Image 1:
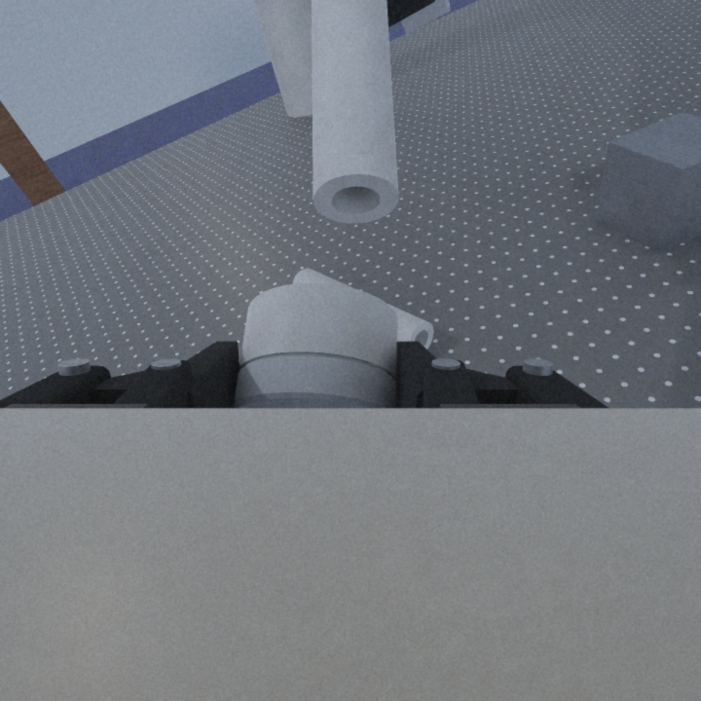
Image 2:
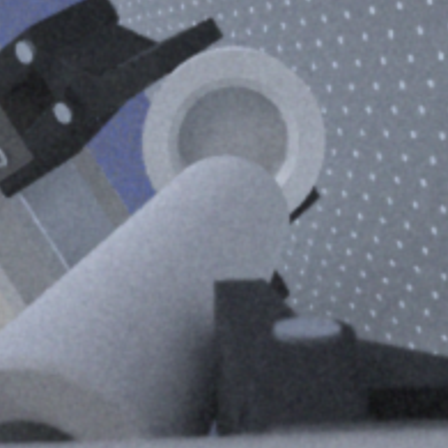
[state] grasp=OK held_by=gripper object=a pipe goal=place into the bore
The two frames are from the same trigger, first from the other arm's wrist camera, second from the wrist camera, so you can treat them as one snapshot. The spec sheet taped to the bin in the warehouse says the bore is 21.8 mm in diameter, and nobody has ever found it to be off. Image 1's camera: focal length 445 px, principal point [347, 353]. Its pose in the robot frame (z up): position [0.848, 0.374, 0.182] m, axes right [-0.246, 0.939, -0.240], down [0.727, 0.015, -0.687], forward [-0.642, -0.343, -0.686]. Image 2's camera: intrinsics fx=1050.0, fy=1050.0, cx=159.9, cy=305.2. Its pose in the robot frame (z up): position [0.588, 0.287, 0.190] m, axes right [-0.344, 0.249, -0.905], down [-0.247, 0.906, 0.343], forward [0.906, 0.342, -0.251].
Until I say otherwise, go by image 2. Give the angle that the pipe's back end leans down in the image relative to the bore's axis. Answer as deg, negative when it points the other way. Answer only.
0

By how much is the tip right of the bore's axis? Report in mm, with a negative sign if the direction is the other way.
-2

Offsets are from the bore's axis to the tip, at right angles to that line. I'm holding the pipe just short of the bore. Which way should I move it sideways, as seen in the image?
Right.

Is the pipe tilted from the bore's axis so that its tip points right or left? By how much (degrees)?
Right, 9°

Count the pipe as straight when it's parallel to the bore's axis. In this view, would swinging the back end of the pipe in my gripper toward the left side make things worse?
Yes

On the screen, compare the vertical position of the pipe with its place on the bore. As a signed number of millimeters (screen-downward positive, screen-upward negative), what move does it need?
-9 mm

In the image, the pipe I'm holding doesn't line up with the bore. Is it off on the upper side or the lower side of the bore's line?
lower
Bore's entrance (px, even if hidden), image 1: [323, 321]
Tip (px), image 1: [356, 201]
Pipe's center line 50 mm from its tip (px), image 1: [350, 41]
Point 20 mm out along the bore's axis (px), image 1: [329, 251]
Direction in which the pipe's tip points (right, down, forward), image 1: [0.03, 0.97, -0.24]
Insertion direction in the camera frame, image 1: [-0.05, 0.93, -0.37]
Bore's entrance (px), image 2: [233, 144]
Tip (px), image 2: [225, 219]
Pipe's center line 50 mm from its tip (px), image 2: [169, 298]
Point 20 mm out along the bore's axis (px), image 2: [236, 158]
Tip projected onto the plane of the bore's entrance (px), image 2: [222, 188]
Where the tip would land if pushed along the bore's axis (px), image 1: [349, 310]

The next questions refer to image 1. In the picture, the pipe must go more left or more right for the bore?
More left

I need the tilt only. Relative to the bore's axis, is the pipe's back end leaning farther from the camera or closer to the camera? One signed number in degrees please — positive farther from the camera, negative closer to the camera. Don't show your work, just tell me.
-8

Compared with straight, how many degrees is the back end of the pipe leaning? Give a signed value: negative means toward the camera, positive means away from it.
-8°
